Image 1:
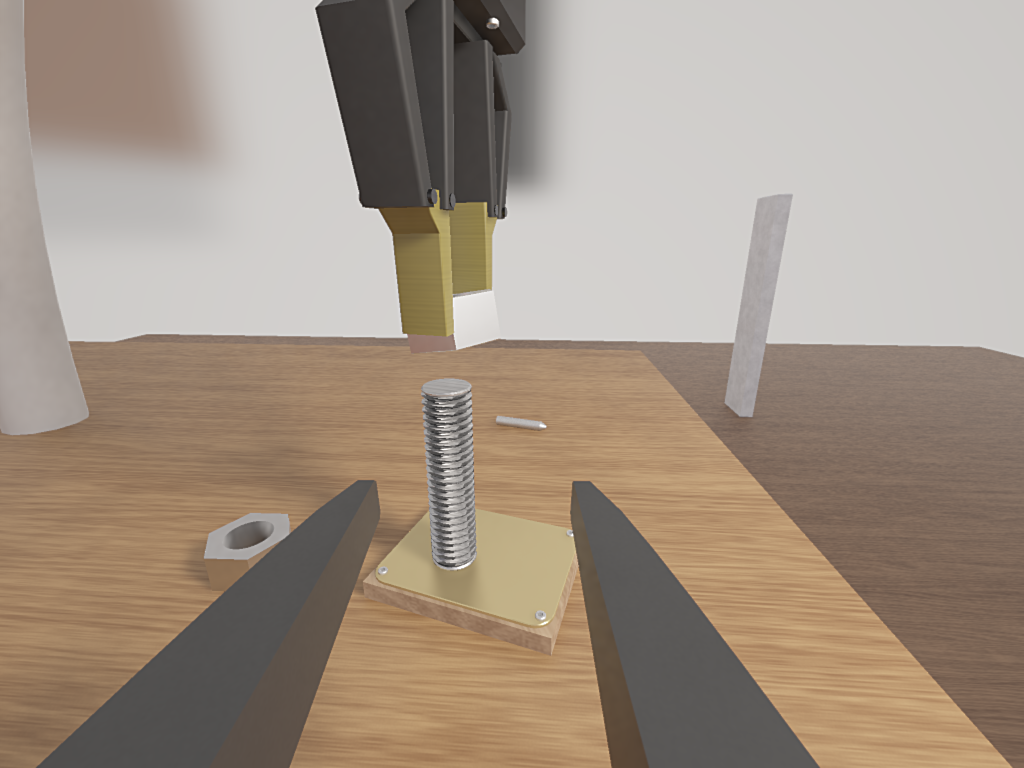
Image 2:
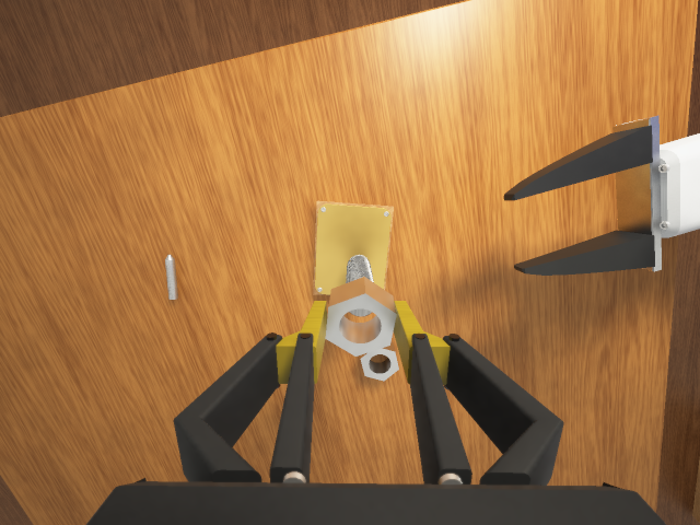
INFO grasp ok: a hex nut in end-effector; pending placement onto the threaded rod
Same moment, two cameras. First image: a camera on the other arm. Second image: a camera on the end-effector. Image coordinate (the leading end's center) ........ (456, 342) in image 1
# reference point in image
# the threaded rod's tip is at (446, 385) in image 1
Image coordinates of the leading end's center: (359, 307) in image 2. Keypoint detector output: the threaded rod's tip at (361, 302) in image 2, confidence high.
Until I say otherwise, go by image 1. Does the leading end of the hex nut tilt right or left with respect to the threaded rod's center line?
Right
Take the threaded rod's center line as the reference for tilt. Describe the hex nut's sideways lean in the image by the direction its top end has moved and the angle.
Left, 8°
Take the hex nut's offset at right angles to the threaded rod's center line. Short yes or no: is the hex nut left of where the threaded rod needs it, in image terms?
No
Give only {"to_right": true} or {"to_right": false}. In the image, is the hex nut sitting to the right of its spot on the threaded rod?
{"to_right": true}
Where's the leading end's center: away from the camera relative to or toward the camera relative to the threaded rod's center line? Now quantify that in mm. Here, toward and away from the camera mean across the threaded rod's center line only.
1 mm toward
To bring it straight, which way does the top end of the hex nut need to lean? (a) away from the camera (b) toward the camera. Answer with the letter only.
b
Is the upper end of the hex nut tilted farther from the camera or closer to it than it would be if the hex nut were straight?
farther
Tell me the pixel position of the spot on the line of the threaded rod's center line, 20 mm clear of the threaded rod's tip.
(444, 343)
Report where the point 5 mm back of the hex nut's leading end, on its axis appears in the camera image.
(454, 331)
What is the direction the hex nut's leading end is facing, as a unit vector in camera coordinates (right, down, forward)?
[0.15, 0.96, 0.25]
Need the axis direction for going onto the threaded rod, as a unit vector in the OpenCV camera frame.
[0.00, 0.95, 0.31]
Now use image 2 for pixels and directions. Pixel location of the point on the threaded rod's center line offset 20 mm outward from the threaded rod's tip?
(361, 314)
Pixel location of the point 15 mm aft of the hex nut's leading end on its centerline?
(360, 321)
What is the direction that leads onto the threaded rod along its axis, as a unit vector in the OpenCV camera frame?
[0.01, -0.26, 0.97]
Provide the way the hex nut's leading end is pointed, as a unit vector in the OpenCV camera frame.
[0.02, -0.41, 0.91]
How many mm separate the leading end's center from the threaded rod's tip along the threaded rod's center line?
20 mm
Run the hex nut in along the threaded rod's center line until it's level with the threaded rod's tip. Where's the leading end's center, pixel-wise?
(359, 295)
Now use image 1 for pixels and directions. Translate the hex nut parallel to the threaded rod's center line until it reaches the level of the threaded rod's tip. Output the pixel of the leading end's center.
(458, 385)
